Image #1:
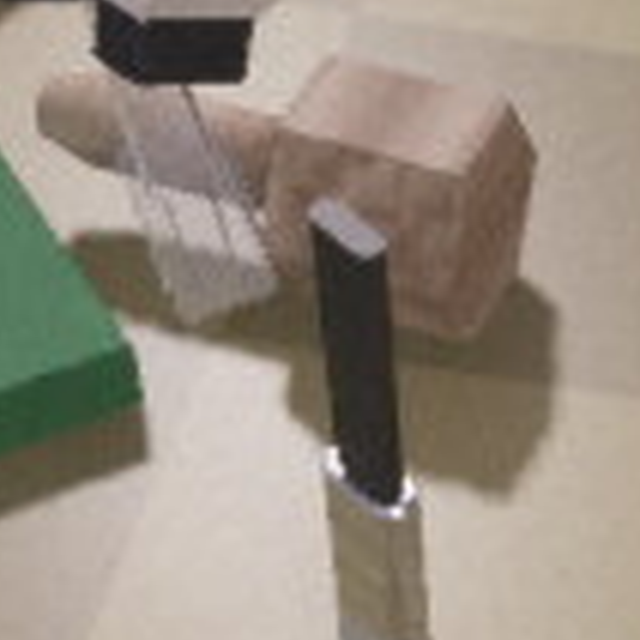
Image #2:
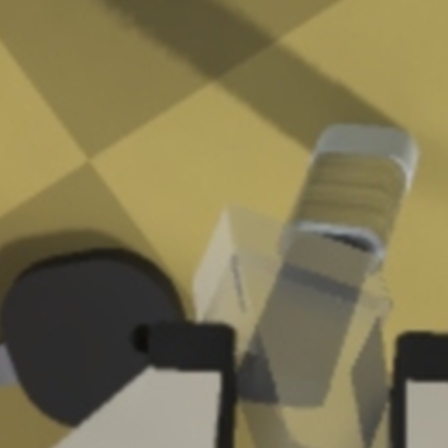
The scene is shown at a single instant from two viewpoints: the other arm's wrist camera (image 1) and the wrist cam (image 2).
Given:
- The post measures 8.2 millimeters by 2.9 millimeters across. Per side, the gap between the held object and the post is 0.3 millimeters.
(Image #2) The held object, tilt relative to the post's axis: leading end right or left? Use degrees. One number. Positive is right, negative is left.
-14

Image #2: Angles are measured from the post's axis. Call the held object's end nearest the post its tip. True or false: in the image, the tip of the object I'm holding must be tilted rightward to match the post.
True

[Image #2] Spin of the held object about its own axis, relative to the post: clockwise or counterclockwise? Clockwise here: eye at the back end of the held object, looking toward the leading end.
Clockwise

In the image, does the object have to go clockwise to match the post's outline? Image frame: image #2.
No.

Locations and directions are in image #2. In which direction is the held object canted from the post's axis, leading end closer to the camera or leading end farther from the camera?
Farther

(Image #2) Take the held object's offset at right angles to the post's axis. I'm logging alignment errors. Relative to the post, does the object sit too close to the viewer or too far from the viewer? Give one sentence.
It sits too close to the viewer.
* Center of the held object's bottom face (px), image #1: [214, 272]
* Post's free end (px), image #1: [346, 227]
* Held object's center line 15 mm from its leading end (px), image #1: [152, 94]
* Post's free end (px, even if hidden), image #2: [279, 390]
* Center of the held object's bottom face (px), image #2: [284, 270]
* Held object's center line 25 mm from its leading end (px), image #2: [319, 419]
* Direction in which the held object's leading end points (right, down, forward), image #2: [-0.08, -0.50, 0.86]
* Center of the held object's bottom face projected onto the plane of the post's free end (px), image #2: [288, 259]
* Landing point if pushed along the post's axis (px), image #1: [218, 293]

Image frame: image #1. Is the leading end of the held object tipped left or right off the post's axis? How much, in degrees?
Right, 10°

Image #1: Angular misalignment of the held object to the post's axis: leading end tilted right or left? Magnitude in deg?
Right, 10°
